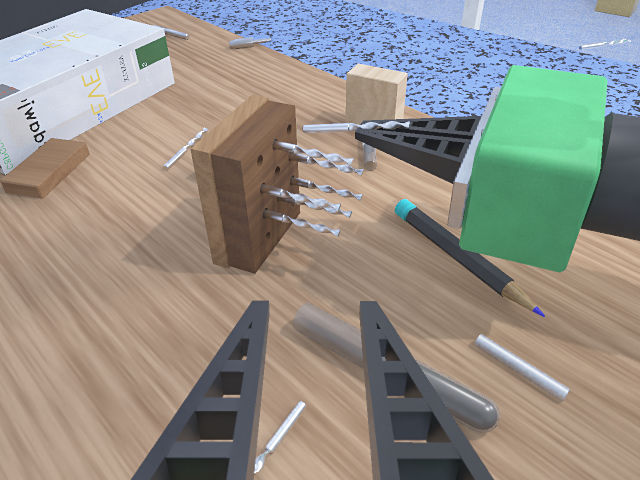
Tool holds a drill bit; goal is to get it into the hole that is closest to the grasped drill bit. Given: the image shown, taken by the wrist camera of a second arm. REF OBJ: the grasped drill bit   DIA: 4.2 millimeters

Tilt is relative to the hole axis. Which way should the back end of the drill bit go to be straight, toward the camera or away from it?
Toward the camera, by 3°.
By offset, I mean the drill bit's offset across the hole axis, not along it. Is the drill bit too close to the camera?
No.
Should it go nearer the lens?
Yes
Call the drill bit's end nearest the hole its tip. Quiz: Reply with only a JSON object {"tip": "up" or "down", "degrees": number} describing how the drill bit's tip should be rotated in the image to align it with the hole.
{"tip": "up", "degrees": 13}
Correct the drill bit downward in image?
Yes
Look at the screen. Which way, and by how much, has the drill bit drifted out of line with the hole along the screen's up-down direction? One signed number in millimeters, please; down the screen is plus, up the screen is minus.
-1.8 mm
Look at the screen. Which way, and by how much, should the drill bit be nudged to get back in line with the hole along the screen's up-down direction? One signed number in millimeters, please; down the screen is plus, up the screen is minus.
+1.8 mm
